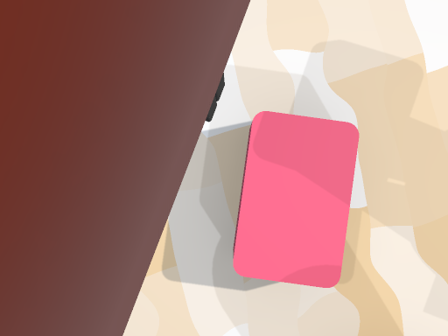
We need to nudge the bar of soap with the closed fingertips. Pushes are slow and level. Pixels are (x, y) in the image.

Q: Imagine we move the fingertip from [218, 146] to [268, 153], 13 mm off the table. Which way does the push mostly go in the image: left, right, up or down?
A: right

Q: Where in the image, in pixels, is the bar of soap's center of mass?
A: [291, 197]

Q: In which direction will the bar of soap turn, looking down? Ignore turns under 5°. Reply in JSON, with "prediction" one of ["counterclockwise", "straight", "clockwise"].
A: {"prediction": "clockwise"}
